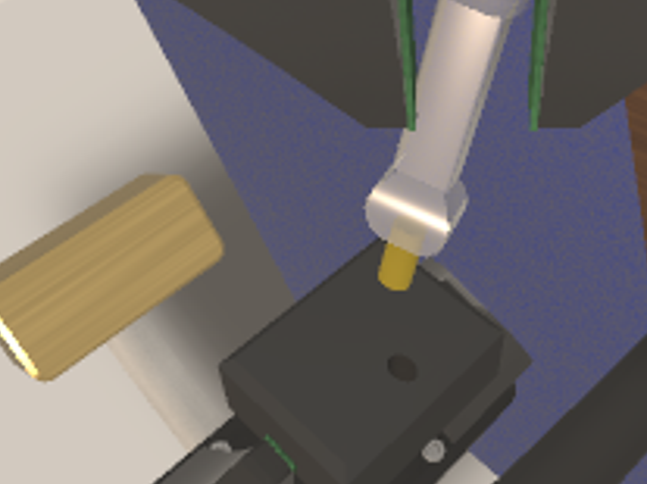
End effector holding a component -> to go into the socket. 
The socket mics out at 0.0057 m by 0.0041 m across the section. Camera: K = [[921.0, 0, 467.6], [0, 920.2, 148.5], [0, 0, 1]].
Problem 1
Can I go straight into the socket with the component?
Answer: Not yet. Tilt the component's rear end 11° to the left and 6° toward the viewer, pivoting on its tip. Twist it 20° clockwise, as seen from its rear end. Move the component 1 mm to the right and 3 mm toward the viewer. Then guide it straight in.
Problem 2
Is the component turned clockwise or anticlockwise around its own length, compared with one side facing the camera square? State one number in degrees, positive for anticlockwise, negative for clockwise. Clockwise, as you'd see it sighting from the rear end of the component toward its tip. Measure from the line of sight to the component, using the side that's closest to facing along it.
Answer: -12
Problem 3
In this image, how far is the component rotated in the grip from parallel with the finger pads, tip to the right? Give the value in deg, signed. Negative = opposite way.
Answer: -14
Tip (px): [393, 281]
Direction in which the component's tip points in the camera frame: [-0.25, 0.74, 0.62]
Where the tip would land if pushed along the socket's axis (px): [393, 352]
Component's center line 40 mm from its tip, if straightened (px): [394, 79]
